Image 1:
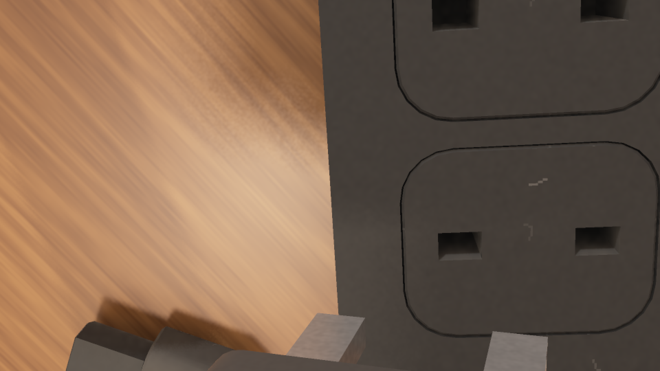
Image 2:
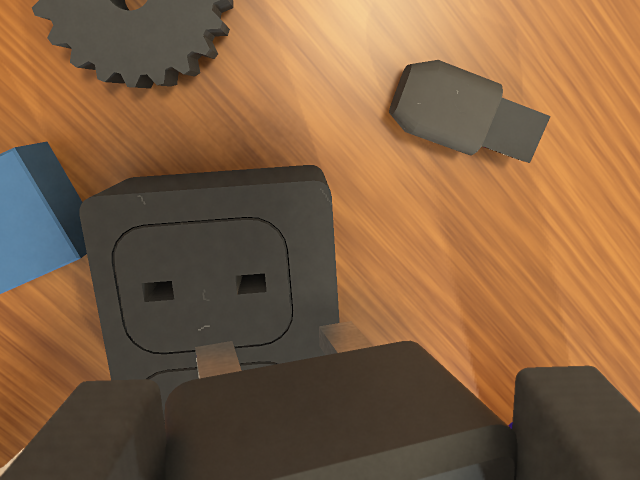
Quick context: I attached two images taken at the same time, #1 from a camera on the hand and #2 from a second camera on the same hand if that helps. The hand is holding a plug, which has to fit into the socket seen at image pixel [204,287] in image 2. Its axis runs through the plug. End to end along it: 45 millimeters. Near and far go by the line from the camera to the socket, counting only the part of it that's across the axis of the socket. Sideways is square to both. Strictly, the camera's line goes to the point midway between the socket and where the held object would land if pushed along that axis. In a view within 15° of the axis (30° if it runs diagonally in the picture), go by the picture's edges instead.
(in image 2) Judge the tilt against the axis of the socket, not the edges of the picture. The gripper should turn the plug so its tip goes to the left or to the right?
So the tip goes to the right.
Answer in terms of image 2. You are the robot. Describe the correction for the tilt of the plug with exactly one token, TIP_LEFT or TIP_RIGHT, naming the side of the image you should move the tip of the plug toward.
TIP_RIGHT
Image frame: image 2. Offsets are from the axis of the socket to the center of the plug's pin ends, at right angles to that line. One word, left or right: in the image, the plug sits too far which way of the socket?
right
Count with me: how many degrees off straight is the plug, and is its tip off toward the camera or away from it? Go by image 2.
5 degrees, away from the camera.
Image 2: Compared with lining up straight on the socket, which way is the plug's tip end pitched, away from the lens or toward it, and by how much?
Away from the lens, 5°
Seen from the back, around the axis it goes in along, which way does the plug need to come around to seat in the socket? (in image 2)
Counterclockwise
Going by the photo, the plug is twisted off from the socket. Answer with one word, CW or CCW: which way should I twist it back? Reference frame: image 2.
CCW
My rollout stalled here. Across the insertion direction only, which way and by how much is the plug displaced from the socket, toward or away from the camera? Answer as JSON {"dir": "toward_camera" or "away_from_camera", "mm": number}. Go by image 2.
{"dir": "toward_camera", "mm": 6.3}
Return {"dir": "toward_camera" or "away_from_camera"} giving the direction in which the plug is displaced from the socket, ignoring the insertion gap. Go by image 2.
{"dir": "toward_camera"}
